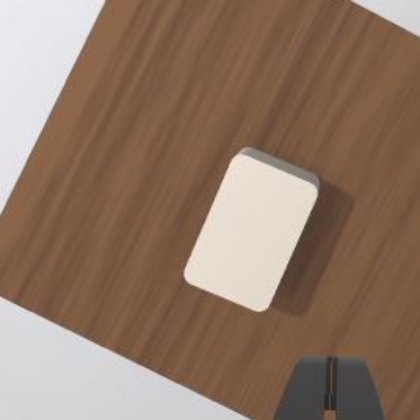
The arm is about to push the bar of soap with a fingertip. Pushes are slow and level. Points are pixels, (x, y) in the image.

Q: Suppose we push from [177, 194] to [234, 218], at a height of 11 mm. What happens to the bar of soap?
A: It slides along with almost no turn.
